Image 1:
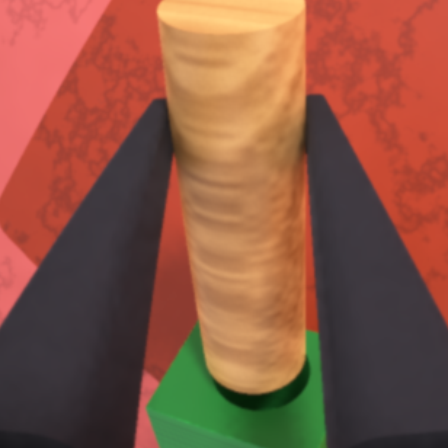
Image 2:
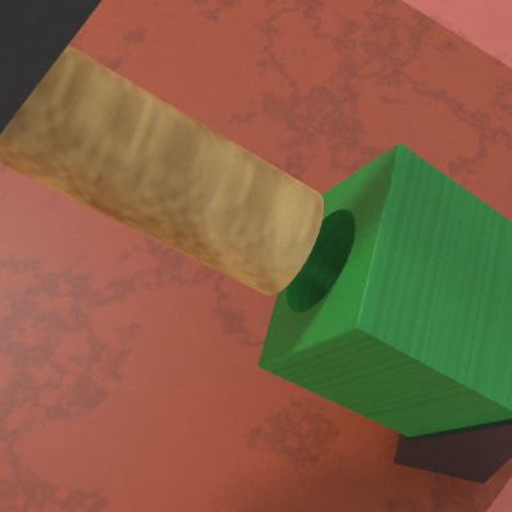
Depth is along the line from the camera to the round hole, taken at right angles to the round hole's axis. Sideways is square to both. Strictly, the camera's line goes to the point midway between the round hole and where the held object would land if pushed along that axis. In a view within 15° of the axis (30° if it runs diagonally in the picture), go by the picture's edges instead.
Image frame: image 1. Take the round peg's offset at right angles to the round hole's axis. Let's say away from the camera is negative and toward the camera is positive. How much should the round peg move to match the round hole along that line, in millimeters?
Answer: -1 mm
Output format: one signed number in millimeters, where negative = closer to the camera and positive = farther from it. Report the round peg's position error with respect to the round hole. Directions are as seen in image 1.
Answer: -1
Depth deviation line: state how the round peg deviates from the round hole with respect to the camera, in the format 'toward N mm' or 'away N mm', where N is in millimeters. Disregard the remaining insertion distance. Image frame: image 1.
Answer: toward 1 mm
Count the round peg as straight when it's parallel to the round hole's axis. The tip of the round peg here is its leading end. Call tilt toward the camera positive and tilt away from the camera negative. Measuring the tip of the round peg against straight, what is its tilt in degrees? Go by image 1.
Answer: +1.6°
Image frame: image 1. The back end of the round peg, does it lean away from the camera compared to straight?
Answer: Yes
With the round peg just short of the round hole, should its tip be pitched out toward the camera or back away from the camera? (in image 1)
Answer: Back away from the camera
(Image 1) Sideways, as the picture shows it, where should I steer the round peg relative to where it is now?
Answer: Further right
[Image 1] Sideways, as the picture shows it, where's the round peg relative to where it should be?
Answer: Too far left
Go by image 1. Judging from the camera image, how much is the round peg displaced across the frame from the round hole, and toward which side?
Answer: 1 mm toward the left
